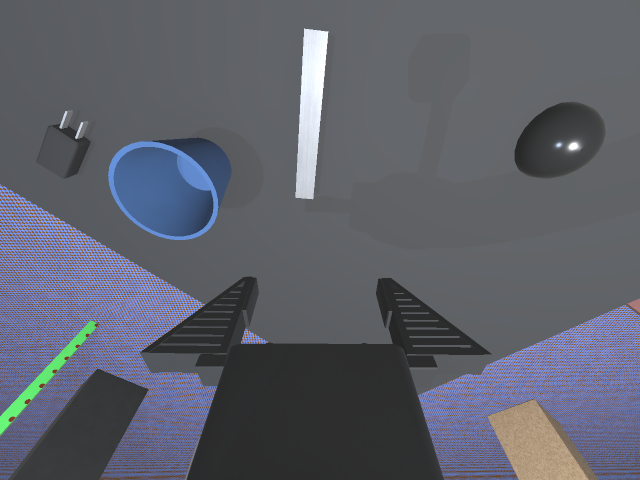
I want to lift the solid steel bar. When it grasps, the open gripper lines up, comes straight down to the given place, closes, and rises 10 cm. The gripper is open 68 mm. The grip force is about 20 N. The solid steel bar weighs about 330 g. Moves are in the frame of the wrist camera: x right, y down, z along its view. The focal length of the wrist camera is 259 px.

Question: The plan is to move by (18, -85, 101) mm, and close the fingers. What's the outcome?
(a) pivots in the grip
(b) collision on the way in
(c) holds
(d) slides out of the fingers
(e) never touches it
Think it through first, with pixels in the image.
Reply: Open fingertips: (301, 177) and (372, 178)
Their height above the table: 14 mm
Way in: a finger hits the solid steel bar at (301, 185).
Answer: b
